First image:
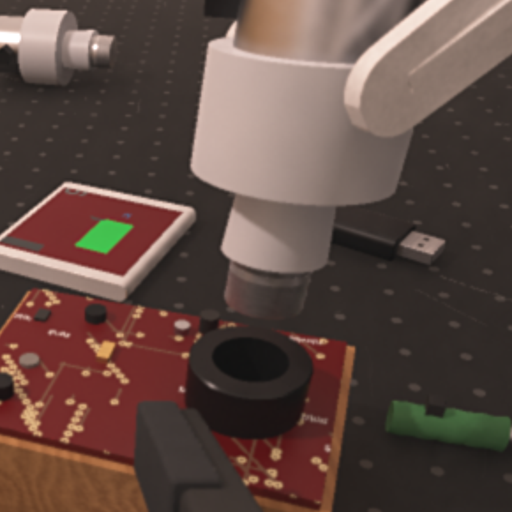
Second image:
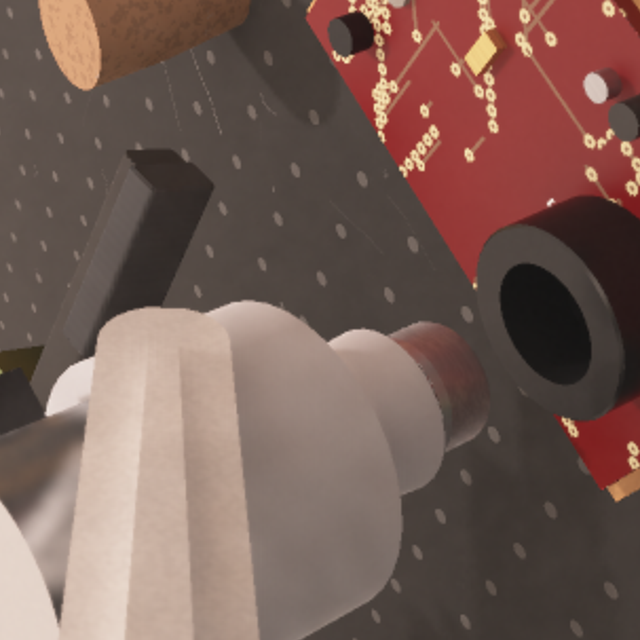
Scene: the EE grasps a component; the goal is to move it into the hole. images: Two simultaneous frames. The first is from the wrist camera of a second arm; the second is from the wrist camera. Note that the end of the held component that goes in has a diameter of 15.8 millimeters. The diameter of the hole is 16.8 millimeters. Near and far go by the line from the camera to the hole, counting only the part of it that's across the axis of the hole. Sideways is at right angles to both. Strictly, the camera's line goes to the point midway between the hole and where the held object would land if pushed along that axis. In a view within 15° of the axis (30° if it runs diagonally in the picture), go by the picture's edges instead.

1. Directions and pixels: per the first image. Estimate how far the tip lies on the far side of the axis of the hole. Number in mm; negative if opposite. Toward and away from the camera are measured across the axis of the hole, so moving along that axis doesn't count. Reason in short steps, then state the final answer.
The first image: tip at (262, 303), hole at (250, 359)
The second image: tip at (444, 380), hole at (544, 324)
Let g be the gap along the axis, d the offset away from the first image's camera, and s the offset to the right in the first image
s ≈ 0.5 mm
In the first image it looks 11.6 mm out along the axis: 0.81 g + 0.59 d = 11.6
In the second image it looks 14.1 mm out along the axis: 0.82 g - 0.56 d - 0.13 s = 14.1
Solving: g = 15.8 mm, d = -2.1 mm
So: -2.1

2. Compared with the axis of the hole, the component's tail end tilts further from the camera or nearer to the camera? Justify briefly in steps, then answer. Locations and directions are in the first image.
If it were straight, the component would be seen about 58° from end-on
It's seen about 67° from end-on
Its tail end leans 67 - 58 = 9° further from the camera, so its tip points nearer to the camera
So: further
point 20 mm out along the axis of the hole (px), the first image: (264, 281)
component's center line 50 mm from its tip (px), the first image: (320, 37)
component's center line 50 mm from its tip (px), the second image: (123, 531)
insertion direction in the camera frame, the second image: [0.85, -0.31, 0.43]
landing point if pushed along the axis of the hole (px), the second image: (539, 334)
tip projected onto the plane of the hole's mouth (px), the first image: (251, 365)
